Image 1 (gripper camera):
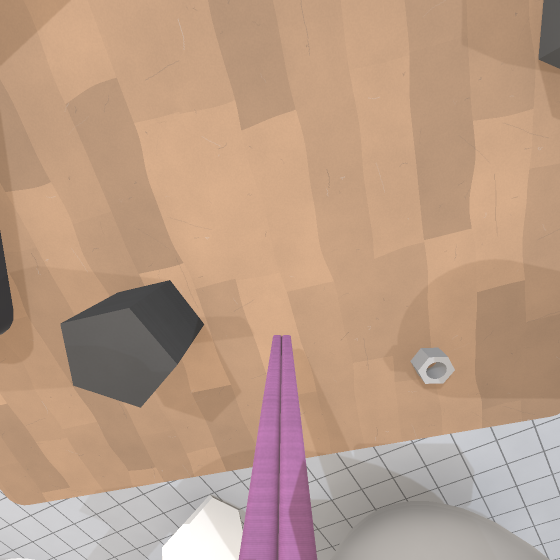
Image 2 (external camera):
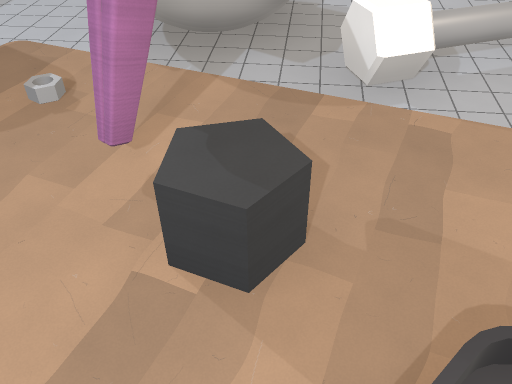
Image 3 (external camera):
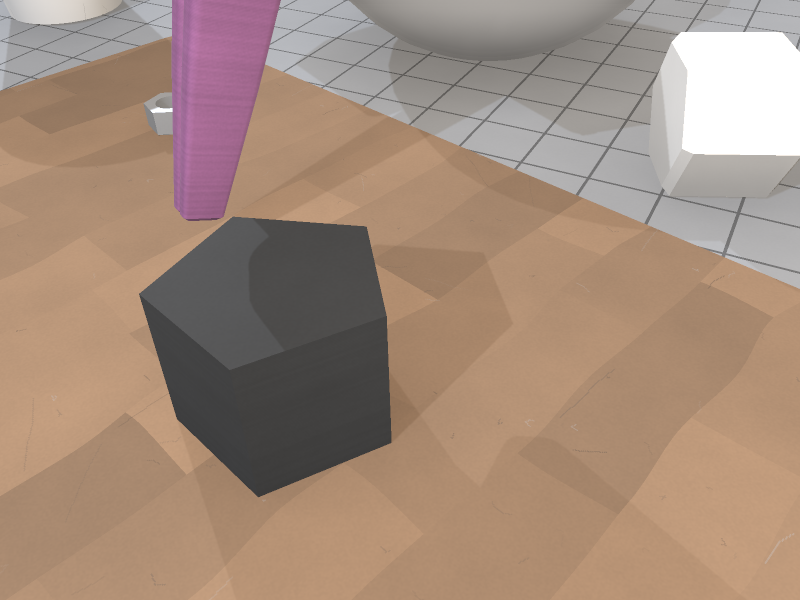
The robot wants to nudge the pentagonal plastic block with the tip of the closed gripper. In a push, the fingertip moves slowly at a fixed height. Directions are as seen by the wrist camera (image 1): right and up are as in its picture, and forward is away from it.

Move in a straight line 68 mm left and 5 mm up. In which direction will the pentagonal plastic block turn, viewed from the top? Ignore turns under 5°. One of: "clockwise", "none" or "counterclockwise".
none

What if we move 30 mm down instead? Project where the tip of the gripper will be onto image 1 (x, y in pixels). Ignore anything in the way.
[282, 392]

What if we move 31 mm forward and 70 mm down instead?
[281, 429]
